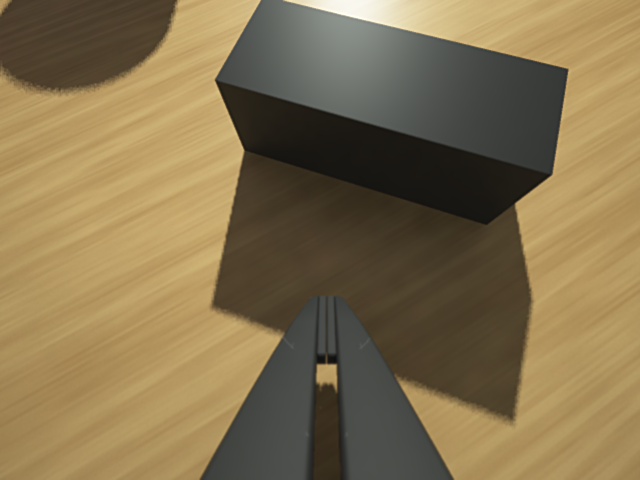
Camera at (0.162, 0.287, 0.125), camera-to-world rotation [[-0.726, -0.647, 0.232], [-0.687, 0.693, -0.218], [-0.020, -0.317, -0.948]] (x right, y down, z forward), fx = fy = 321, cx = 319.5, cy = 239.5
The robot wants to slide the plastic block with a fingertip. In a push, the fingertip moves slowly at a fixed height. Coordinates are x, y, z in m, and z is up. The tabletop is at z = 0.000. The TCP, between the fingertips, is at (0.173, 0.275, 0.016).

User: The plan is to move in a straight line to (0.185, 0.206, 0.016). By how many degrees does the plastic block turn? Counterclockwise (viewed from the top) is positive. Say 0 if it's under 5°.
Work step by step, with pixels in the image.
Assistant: The push goes from (326, 300) to (424, 148).
In the image, it goes mostly up.
The center of mass is at (380, 116). Projected to the push's height, it's at (378, 123).
The push's line passes right of the center of mass.
Pushing up, right of the center of mass, turns it counterclockwise.
Answer: 16

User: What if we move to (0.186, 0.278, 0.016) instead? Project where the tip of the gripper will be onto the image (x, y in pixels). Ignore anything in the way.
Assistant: (293, 277)
